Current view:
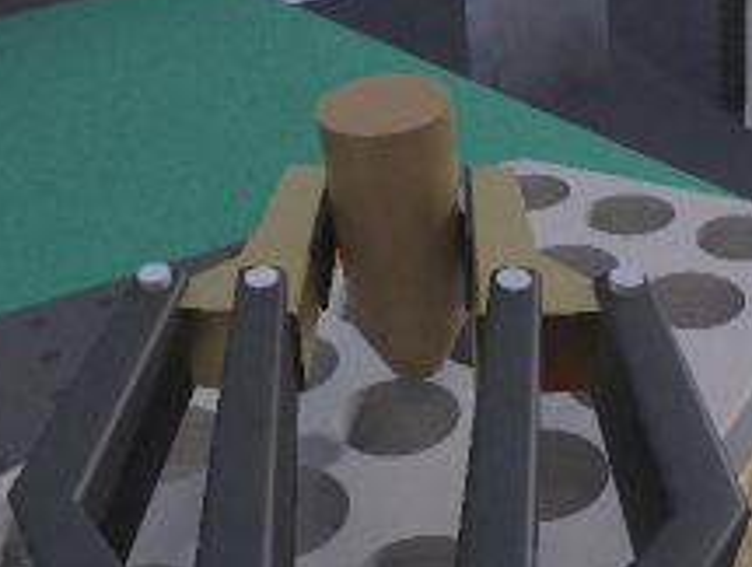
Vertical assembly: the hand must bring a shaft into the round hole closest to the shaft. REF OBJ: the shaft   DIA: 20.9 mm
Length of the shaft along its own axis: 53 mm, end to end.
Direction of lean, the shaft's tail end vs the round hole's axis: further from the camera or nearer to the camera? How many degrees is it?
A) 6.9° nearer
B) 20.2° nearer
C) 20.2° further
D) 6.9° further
A
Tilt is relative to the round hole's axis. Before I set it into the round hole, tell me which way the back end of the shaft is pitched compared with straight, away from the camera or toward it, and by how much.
Toward the camera by 6.9°
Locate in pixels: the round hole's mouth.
(397, 415)
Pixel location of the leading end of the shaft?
(417, 360)
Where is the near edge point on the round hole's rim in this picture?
(402, 456)
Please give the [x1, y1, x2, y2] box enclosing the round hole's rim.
[334, 378, 461, 456]
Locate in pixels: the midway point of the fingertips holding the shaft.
(400, 202)
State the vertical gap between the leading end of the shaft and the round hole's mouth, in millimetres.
11.1
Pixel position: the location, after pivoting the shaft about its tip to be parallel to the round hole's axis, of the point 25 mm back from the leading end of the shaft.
(401, 240)
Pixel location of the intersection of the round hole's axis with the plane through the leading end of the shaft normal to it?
(390, 368)
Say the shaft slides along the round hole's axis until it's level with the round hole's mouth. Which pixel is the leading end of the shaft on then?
(423, 407)
